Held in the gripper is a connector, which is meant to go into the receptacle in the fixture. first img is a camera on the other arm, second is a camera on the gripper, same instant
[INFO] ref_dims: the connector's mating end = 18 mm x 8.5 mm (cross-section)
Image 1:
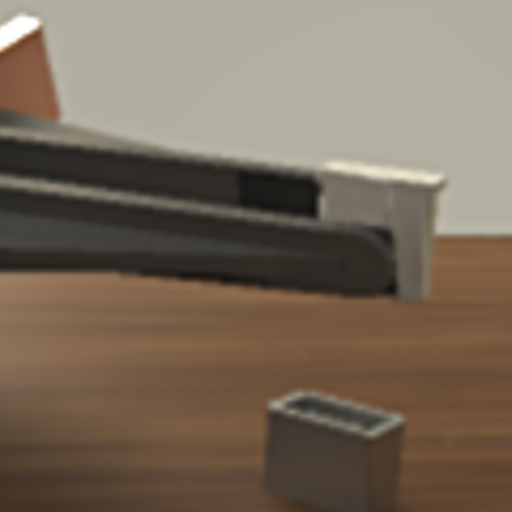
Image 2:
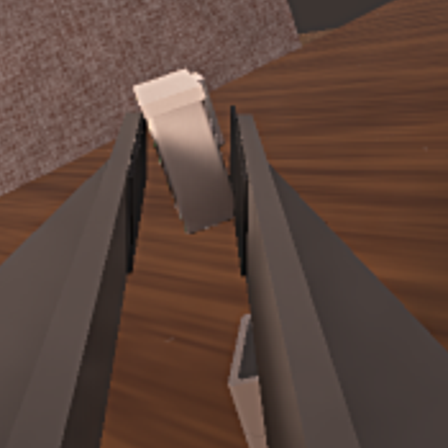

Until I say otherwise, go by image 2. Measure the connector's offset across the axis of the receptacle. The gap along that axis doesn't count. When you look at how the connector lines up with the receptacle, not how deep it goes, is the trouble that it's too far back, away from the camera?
Yes
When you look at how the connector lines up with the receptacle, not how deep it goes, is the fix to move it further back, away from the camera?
No
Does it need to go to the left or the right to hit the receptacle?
right
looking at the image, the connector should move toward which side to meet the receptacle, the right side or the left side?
the right side
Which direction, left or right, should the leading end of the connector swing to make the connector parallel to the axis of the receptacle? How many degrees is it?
0 deg
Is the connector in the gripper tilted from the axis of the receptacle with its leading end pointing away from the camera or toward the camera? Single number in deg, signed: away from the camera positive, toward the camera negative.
0
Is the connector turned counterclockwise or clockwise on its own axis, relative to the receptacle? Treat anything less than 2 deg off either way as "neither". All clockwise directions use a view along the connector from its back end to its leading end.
counterclockwise
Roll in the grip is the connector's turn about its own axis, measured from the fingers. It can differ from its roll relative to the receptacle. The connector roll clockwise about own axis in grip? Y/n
no
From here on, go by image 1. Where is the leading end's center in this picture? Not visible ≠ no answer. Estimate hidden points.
(371, 290)
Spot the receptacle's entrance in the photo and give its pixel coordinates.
(336, 412)
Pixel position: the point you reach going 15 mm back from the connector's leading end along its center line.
(379, 202)
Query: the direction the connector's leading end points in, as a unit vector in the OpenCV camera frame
[-0.10, 0.96, 0.28]
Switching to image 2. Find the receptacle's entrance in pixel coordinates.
(271, 340)
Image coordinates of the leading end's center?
(206, 209)
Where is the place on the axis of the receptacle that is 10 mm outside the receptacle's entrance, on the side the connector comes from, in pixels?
(251, 278)
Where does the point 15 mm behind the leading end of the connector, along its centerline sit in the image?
(175, 116)
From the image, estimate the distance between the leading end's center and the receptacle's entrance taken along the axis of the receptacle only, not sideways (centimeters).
2.11 cm
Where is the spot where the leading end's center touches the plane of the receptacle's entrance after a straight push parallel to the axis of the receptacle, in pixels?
(248, 337)
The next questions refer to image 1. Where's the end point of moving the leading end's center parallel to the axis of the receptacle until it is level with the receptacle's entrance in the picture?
(361, 410)
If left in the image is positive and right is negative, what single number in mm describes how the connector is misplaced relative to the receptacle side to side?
-4.1 mm
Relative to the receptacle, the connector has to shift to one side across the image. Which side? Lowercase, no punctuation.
left
